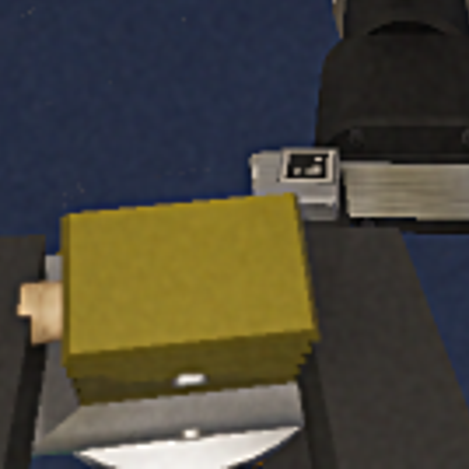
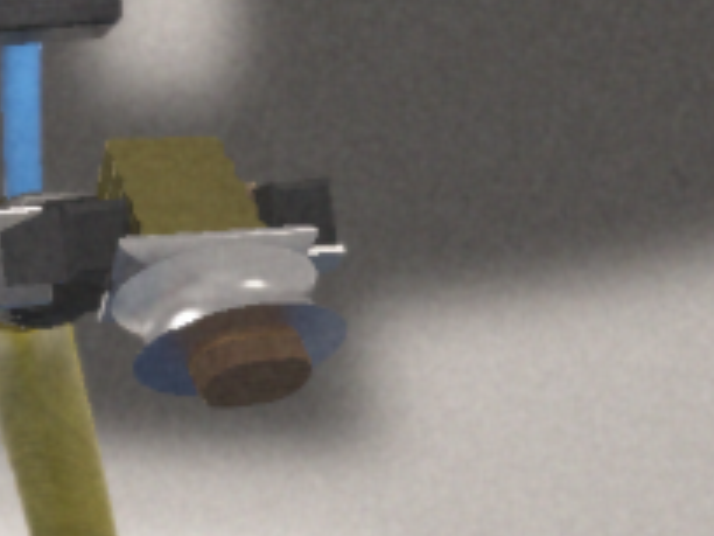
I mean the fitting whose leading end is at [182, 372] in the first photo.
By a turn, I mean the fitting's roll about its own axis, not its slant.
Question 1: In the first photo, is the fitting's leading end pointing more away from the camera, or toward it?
Away

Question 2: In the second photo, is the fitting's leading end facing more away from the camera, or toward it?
Toward
